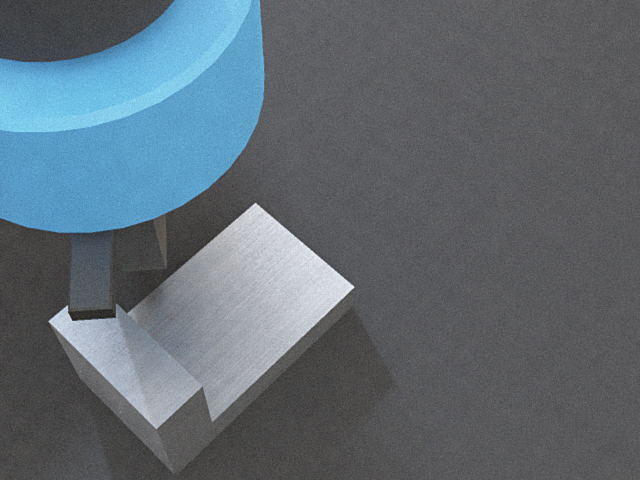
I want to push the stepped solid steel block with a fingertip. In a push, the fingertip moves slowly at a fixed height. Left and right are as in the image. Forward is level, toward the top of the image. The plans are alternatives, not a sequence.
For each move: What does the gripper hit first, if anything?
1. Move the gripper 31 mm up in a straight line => Nothing
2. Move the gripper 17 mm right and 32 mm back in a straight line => The stepped solid steel block
